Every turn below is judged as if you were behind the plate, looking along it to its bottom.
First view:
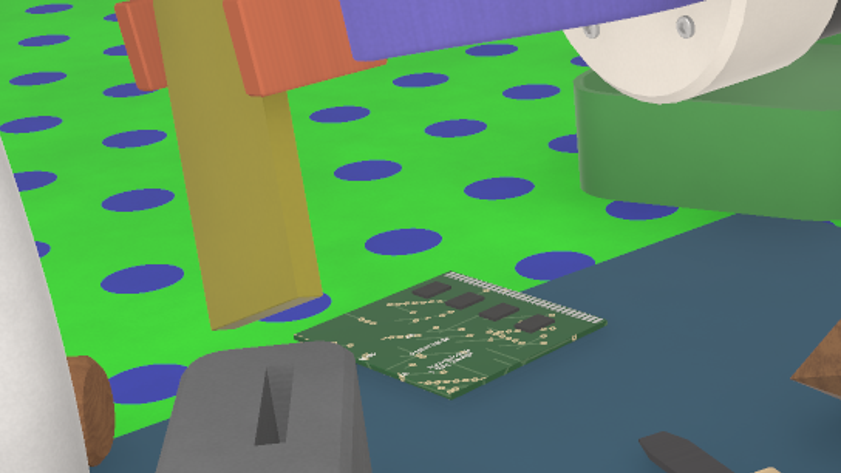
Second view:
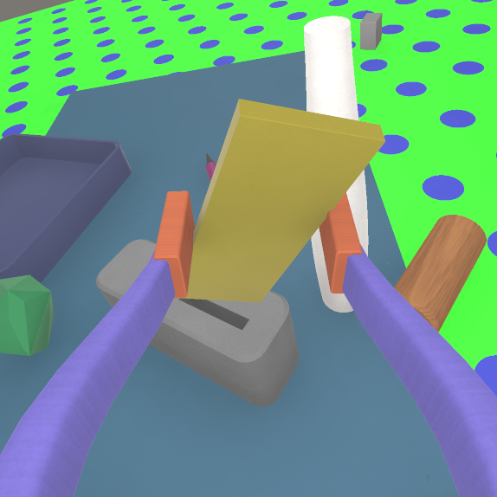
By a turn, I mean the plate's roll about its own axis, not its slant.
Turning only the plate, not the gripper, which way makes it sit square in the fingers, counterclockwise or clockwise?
clockwise
